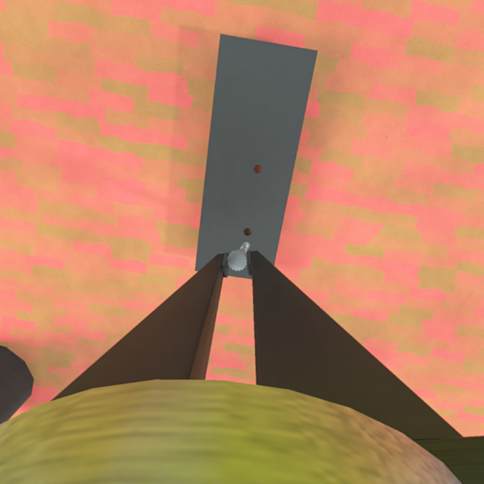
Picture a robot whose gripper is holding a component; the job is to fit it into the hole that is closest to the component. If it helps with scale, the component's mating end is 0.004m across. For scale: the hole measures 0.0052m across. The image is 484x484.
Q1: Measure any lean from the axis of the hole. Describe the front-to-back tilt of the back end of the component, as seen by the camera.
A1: Leaning toward the camera
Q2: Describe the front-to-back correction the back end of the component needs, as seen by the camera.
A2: Leaning away from the camera
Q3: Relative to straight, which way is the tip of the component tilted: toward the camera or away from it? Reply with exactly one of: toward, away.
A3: away
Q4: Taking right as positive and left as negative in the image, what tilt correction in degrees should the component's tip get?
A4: -8°
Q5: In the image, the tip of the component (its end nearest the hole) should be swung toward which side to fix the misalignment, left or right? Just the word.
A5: left
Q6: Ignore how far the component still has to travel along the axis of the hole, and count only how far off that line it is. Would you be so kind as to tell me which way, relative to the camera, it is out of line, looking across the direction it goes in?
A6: Away from the camera
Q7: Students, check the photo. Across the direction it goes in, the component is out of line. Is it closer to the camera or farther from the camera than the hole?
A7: Farther
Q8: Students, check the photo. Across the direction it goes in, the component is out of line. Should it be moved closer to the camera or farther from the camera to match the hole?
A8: Closer
